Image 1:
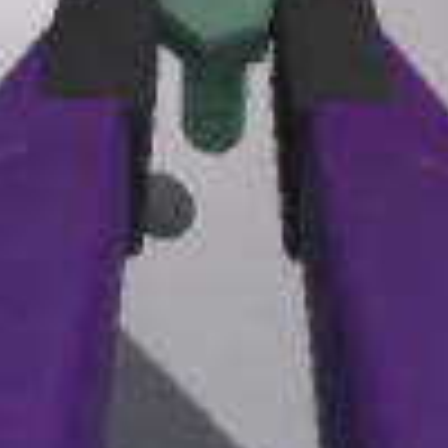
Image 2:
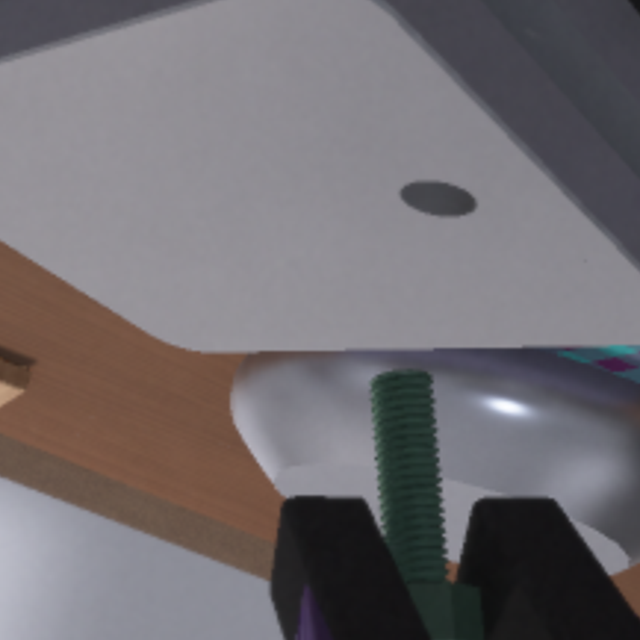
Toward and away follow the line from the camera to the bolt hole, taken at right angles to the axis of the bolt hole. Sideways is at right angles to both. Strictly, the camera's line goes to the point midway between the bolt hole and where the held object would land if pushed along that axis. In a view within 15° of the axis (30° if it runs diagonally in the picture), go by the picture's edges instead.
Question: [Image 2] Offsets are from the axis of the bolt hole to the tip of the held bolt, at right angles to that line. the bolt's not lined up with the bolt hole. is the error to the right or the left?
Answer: to the right
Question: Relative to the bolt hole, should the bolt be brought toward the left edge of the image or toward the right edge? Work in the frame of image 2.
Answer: It should be brought toward the left edge.
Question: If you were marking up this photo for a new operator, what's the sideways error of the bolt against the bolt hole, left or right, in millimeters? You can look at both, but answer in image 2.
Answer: Right, 1 mm
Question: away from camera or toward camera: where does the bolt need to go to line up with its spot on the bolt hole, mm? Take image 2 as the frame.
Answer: away from camera, 1 mm
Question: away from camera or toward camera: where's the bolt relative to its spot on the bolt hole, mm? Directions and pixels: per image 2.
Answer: toward camera, 1 mm
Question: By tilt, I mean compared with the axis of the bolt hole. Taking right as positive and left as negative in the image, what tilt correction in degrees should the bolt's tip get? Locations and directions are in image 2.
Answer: 18°
